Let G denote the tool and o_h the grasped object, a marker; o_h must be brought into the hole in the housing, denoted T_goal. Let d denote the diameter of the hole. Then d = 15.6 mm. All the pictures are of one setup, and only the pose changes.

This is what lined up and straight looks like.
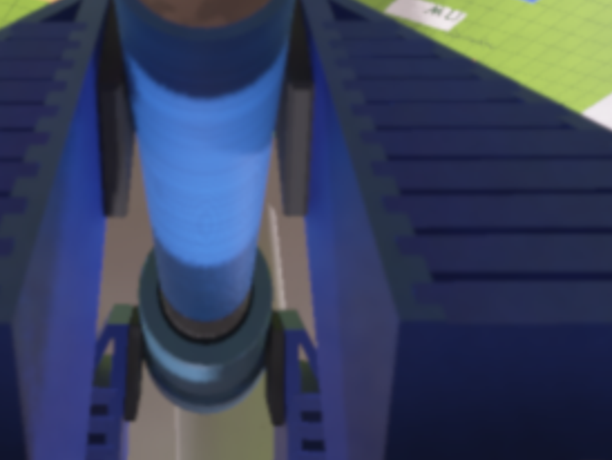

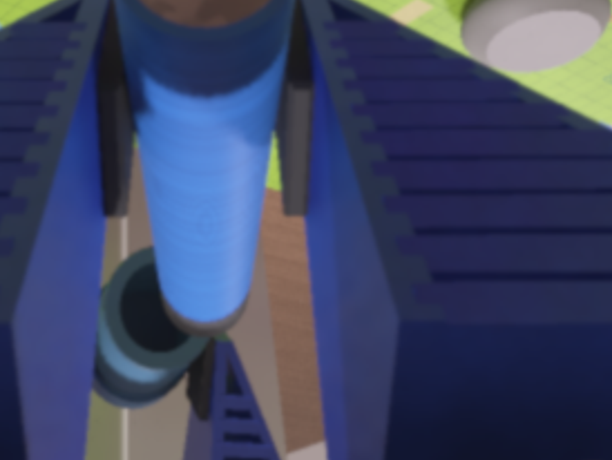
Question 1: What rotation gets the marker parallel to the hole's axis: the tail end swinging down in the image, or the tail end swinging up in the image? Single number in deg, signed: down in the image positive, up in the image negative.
0
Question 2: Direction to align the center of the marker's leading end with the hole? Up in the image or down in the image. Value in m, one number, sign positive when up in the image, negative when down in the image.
+0.0043

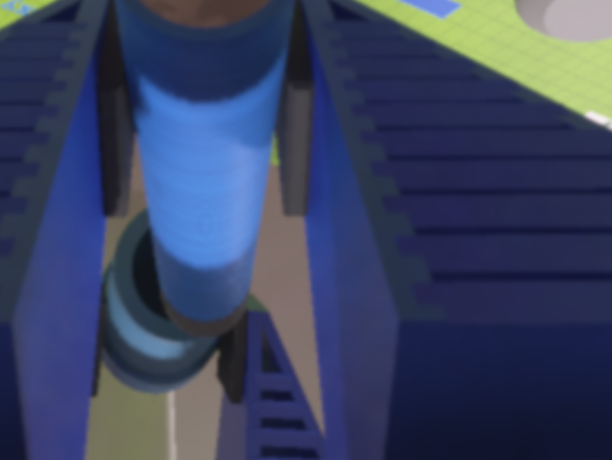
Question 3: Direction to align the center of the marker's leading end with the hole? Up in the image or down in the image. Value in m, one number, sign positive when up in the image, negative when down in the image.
+0.0032

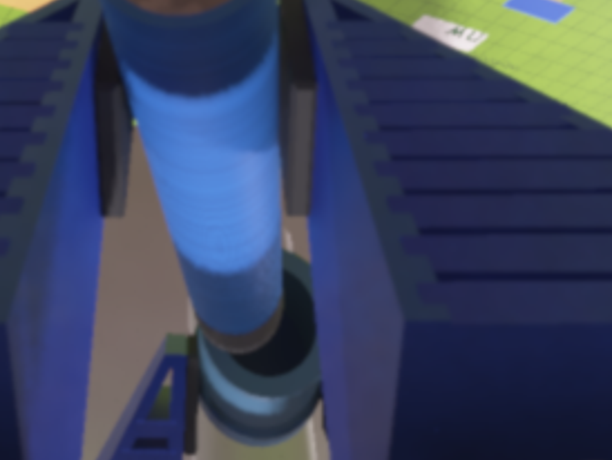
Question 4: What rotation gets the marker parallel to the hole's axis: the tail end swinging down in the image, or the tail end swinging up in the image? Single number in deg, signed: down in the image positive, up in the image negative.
0
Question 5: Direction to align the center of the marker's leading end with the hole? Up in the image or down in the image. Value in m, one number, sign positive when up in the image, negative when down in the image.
-0.0021

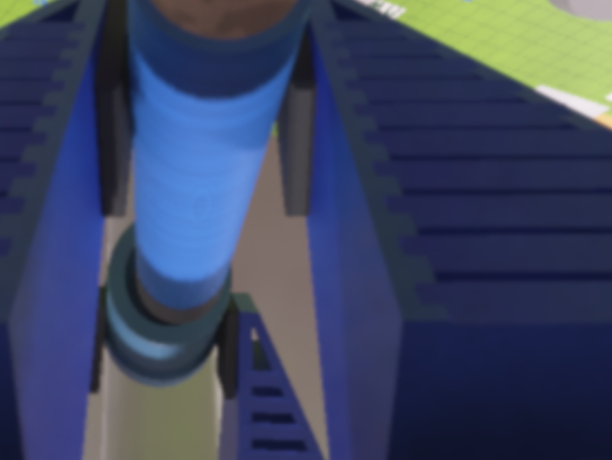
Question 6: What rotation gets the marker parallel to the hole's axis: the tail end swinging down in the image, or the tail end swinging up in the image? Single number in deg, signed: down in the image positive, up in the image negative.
0
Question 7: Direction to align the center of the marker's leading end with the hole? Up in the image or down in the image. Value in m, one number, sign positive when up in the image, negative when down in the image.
+0.0024

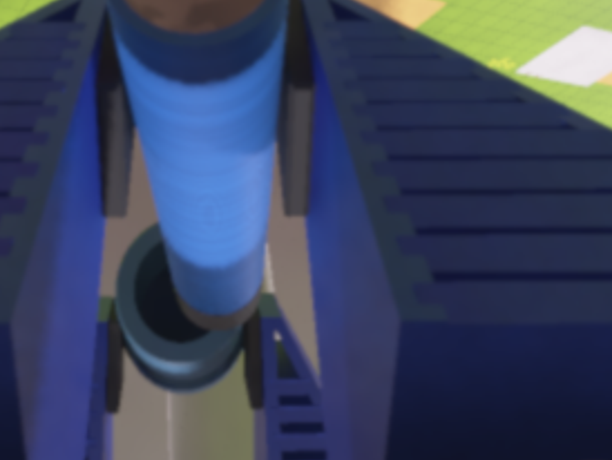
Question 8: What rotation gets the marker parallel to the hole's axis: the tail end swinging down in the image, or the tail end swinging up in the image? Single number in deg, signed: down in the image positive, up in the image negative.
+3
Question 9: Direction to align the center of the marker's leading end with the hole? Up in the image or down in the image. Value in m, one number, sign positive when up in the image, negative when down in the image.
-0.0003

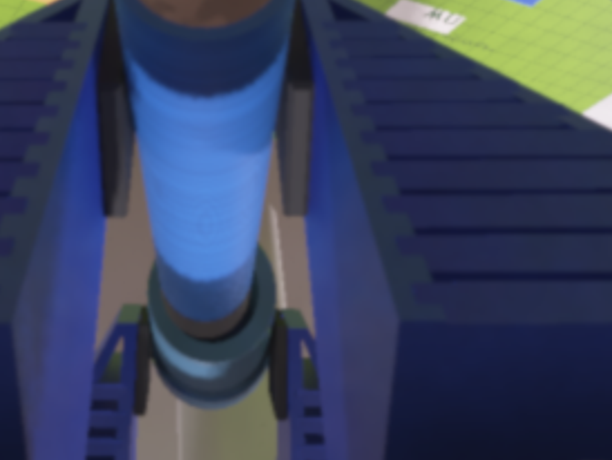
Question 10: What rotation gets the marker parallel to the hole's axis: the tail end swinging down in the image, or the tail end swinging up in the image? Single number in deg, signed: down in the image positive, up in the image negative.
0
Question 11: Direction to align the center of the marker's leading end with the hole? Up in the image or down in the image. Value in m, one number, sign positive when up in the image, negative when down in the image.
+0.0014
